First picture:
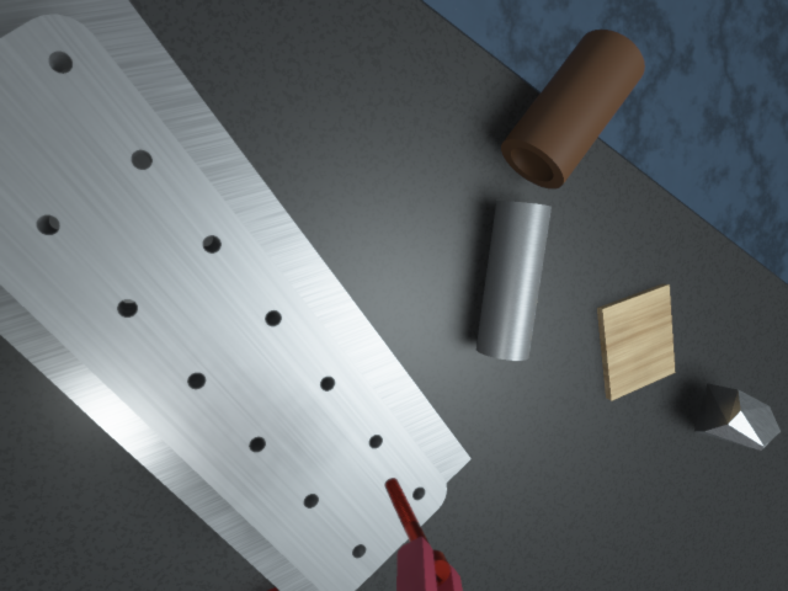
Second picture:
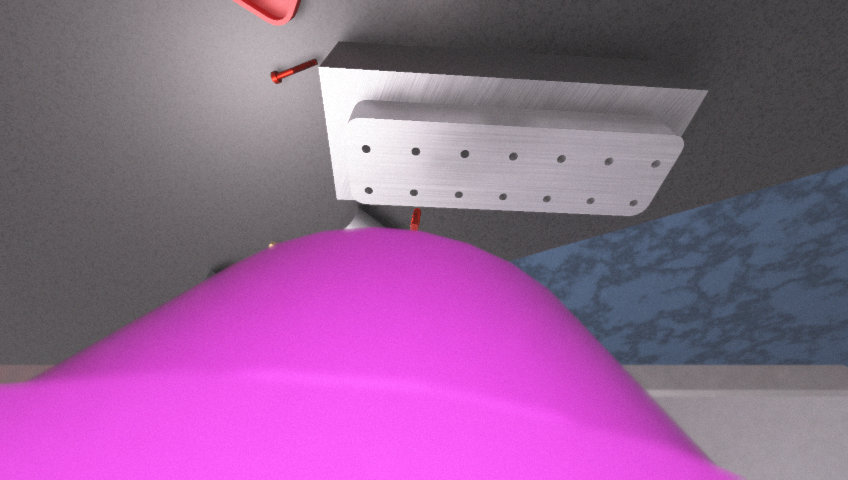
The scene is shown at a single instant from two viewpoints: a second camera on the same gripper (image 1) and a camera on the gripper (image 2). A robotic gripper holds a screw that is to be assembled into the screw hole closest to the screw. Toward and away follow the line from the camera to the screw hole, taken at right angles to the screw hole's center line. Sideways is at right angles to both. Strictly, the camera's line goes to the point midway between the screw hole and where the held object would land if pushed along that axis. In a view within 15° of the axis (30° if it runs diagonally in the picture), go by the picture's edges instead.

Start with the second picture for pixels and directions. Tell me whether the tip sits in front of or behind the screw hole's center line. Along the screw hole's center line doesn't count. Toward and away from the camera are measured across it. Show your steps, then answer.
The second picture: tip at [417, 211], screw hole at [413, 192]
The first picture: tip at [391, 483], screw hole at [375, 441]
Let g be the gap along the axis, d the offset away from the second picture's camera, and s the offset to the right in the second picture
s ≈ 2.2 mm
In the second picture it looks 9.3 mm out along the axis: 0.56 g + 0.83 d - 0.01 s = 9.3
In the first picture it looks -4.5 mm across the axis (right is positive): 1.0 d + 0.03 s = -4.5
Solving: g = 23.4 mm, d = -4.6 mm
Final answer: In front
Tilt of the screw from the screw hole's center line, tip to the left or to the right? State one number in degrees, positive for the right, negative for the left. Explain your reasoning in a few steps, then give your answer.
Tip at [417, 211]
10 mm back along its center line: [415, 220]
If it were straight, that would be at [417, 223]
The difference has a component of 1.5 px to the left
At about 2.06 px/mm, that's 1.5 / 2.06 = 0.7 mm
Its back end leans asin(0.7 / 10) = 4° that way, so its tip points to the right
Final answer: 4
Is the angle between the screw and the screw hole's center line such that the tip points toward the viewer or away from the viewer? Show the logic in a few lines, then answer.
Tip at [417, 211]
10 mm back along its center line: [415, 220]
If it were straight, that would be at [417, 223]
The difference has a component of 2.8 px toward the viewer
At about 1.6 px/mm, that's 2.8 / 1.6 = 1.7 mm
Its back end leans asin(1.7 / 10) = 10° that way, so its tip points away from the viewer
Final answer: Away
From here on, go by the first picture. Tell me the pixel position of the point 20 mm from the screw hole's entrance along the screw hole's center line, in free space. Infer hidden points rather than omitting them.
[403, 471]
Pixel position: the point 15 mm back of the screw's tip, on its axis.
[409, 522]
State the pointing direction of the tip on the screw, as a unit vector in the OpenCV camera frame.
[-0.30, -0.33, 0.89]
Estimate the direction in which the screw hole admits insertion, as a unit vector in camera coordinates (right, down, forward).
[-0.40, -0.17, 0.90]
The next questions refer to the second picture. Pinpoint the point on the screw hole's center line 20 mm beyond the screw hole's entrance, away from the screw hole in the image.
[413, 214]
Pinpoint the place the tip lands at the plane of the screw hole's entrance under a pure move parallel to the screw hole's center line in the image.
[418, 186]
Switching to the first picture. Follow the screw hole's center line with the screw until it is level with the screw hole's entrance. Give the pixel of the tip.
[360, 447]
